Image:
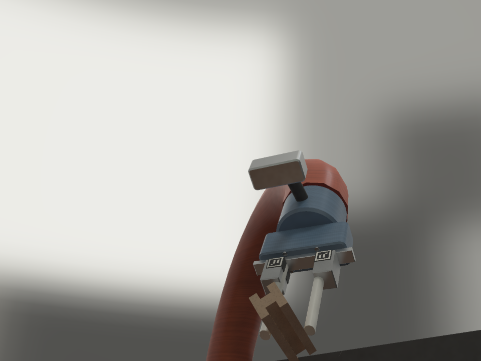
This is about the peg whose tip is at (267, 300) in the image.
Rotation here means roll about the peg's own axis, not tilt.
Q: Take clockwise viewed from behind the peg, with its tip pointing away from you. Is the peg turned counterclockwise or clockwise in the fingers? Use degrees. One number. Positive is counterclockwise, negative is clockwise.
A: -30.5
